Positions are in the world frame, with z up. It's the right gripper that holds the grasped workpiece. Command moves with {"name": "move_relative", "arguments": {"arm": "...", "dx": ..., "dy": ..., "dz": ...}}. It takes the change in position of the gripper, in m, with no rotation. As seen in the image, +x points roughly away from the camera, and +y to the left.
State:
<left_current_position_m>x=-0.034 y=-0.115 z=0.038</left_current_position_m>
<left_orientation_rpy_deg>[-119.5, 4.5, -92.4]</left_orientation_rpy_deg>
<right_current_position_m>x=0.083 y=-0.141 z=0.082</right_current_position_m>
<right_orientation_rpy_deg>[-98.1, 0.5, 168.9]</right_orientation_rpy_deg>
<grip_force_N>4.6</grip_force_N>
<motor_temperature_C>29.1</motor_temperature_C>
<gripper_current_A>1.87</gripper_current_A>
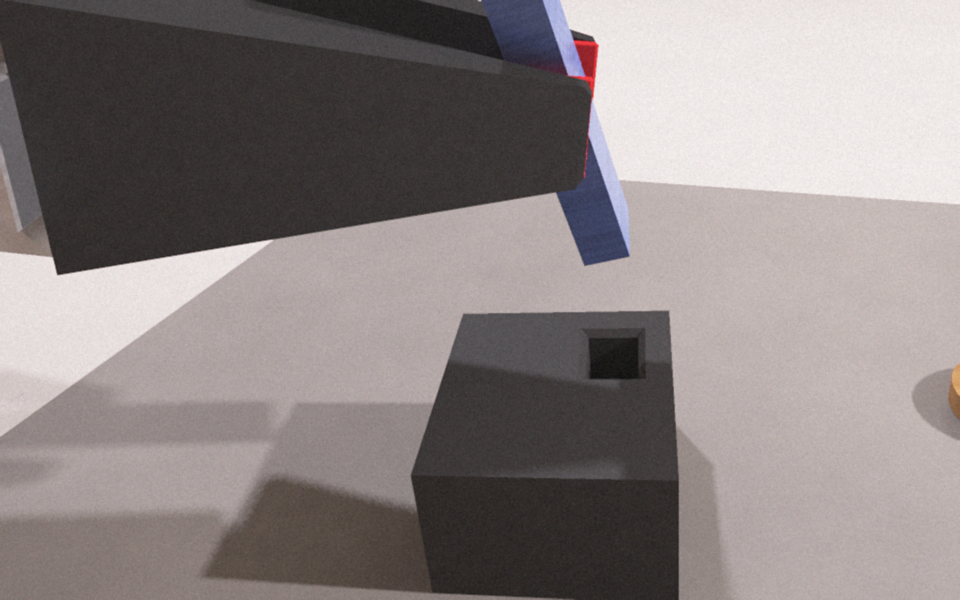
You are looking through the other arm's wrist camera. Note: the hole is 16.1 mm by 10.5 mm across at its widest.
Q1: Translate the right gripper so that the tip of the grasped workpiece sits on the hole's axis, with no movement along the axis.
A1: {"name": "move_relative", "arguments": {"arm": "right", "dx": -0.005, "dy": 0.001, "dz": 0.000}}

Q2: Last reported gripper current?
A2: 1.87 A

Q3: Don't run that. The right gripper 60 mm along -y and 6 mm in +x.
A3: {"name": "move_relative", "arguments": {"arm": "right", "dx": 0.006, "dy": -0.060, "dz": 0.000}}
